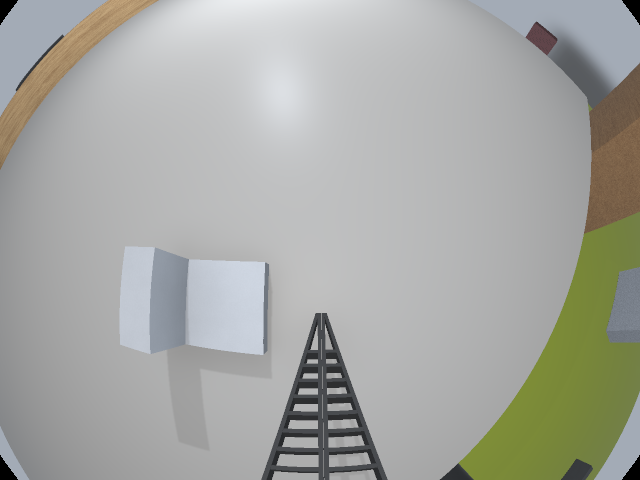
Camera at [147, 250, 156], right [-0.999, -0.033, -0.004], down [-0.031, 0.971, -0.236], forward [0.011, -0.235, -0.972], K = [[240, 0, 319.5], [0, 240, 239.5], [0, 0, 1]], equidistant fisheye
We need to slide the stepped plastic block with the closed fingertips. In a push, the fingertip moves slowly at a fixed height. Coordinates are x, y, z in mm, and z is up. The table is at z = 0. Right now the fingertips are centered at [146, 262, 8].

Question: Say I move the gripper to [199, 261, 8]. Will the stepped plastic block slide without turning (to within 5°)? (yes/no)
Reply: yes

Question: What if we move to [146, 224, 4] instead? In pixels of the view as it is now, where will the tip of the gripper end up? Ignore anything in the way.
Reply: [323, 255]

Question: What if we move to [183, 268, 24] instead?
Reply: [254, 325]
